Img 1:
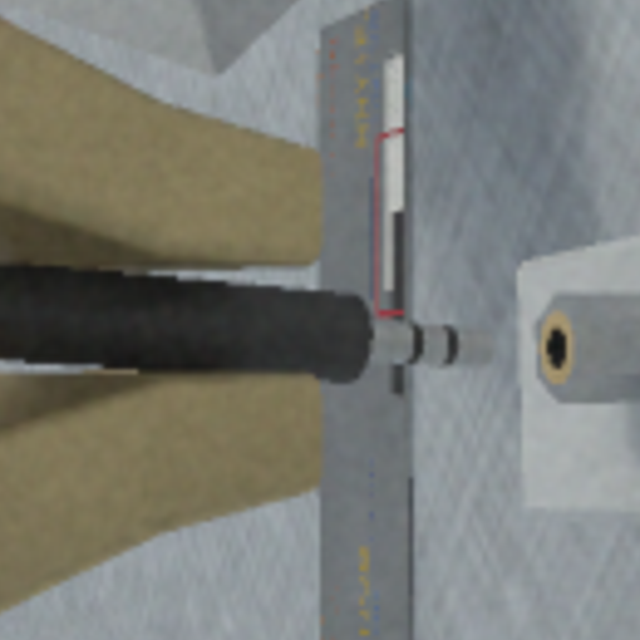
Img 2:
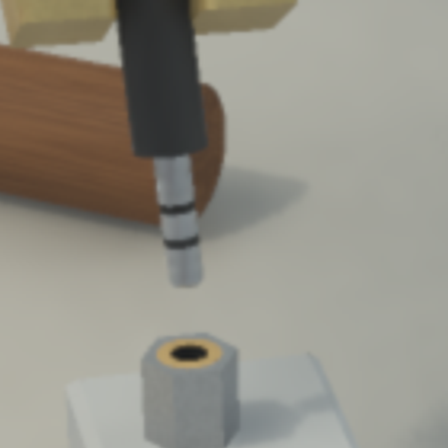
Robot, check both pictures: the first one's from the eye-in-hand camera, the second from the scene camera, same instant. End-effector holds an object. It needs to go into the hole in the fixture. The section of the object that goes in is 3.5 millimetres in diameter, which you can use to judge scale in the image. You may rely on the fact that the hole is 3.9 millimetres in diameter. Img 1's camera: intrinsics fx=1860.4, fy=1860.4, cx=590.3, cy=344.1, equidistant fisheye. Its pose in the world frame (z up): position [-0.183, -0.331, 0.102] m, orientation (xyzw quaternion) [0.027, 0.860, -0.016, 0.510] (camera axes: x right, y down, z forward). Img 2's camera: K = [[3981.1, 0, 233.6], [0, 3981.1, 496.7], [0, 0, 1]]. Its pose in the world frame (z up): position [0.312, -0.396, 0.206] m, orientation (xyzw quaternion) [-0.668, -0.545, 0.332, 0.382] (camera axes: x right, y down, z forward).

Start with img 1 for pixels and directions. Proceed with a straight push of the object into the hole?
No. Swing the object's tail end 4° toward the bottom of the picture and 10° further from the camera, pivoting on its tip. Shift the object 0.8 mm further from the camera. Then push it straight in.
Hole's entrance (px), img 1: (557,348)
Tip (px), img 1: (487,349)
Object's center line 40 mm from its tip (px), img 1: (56,315)
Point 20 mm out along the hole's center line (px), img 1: (346,348)
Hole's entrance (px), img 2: (189,353)
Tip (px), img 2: (187,285)
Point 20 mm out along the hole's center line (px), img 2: (182,170)
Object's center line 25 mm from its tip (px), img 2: (156,38)
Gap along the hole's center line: 7.2 mm
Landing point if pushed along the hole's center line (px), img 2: (189,350)
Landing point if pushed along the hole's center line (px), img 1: (561,349)
